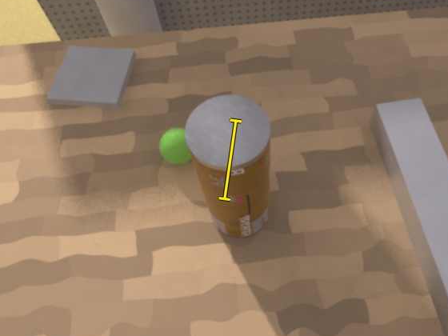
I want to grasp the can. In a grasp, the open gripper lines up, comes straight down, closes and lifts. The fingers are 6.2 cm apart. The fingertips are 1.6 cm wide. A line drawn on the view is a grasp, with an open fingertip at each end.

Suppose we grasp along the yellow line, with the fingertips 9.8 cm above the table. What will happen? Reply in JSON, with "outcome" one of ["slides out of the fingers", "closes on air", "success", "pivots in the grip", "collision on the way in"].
{"outcome": "success"}
